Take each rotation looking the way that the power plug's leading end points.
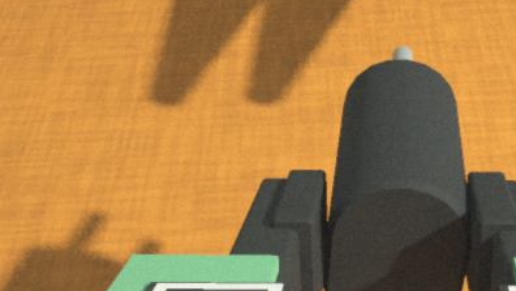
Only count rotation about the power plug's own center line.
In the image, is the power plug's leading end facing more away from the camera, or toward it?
away
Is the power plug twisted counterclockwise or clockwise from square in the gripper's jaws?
clockwise
